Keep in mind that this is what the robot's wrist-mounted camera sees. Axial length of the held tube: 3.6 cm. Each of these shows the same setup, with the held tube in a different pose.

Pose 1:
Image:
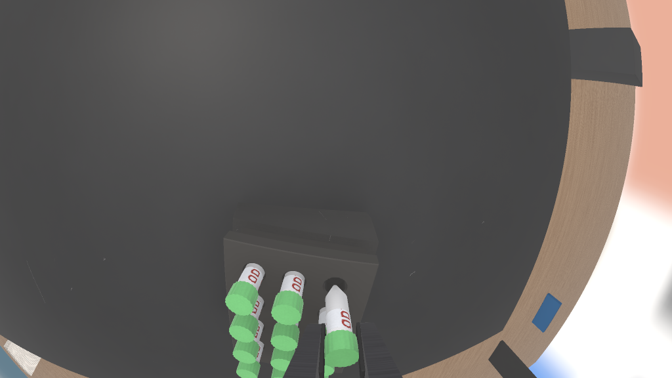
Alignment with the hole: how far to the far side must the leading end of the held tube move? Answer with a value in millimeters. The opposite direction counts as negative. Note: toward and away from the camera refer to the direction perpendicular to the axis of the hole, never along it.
0.0

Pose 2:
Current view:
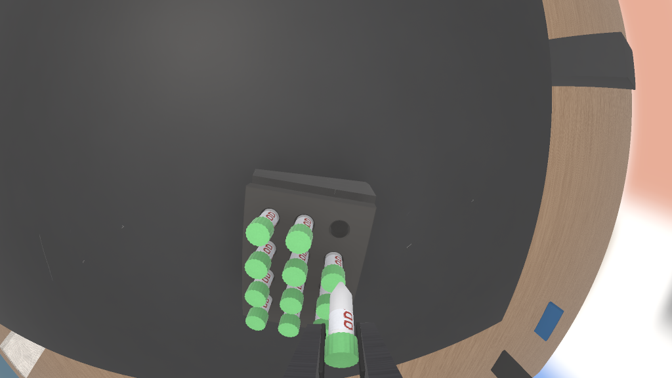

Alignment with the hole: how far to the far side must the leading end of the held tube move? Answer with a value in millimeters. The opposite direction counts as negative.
-13.6

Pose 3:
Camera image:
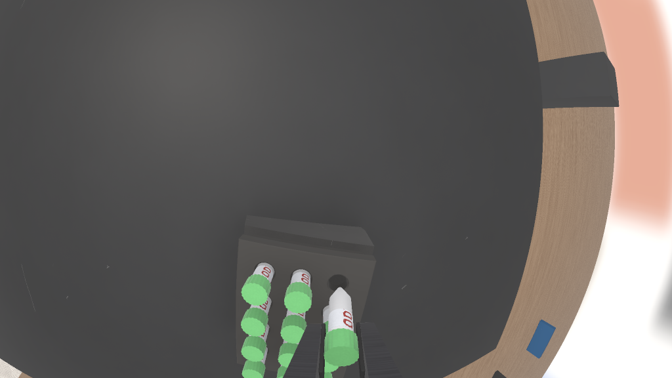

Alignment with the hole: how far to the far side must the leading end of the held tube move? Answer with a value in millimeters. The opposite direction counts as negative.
3.6

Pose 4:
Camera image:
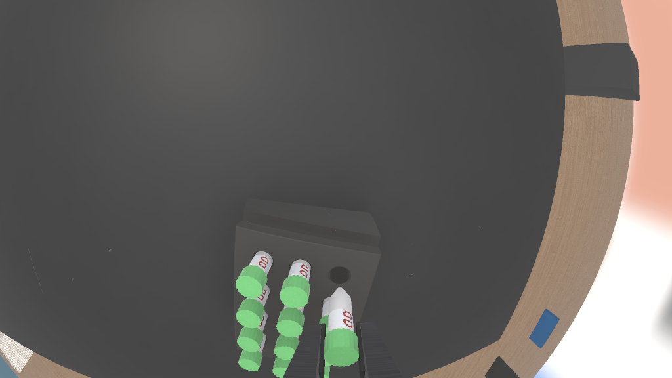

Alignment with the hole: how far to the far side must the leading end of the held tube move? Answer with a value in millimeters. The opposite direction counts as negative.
-2.1

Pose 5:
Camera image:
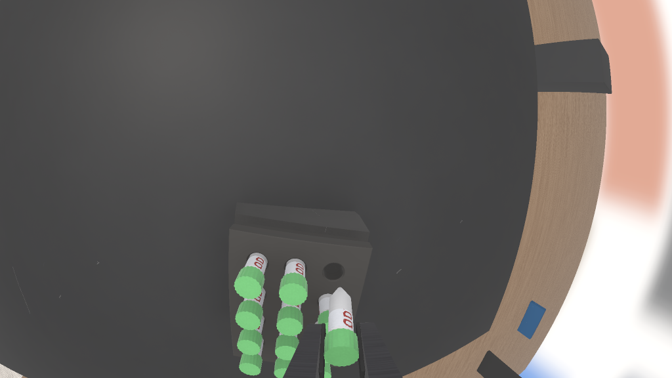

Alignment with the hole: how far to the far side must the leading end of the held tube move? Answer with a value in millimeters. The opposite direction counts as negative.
-2.5

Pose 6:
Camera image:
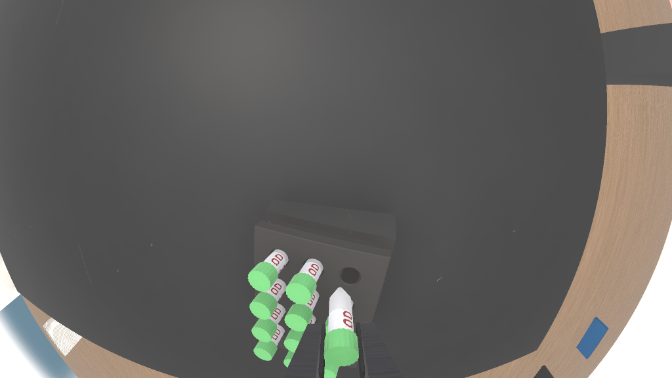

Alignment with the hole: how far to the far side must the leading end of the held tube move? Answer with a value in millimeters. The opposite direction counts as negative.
-0.9

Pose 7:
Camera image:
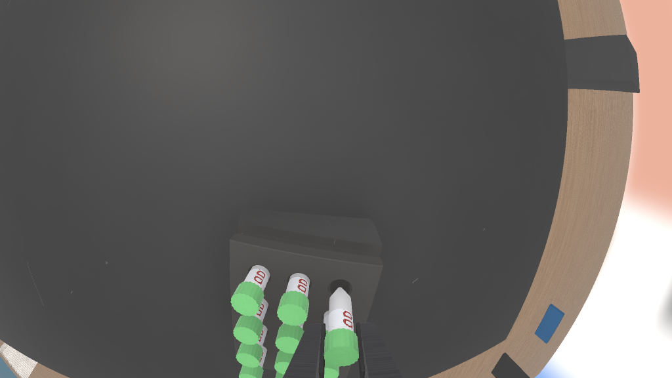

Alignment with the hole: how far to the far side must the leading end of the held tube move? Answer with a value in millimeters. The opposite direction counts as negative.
0.0

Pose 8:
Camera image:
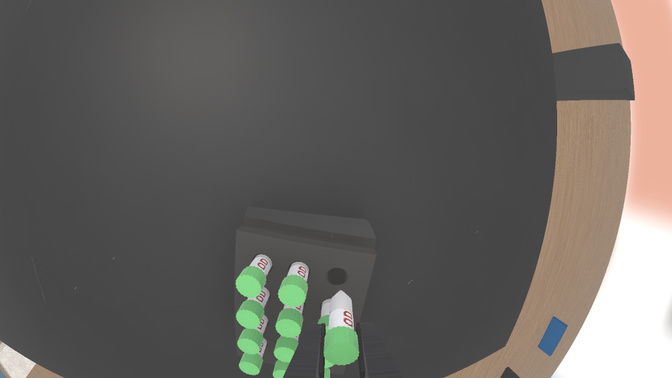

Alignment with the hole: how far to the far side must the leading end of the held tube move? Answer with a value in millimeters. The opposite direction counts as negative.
-2.3
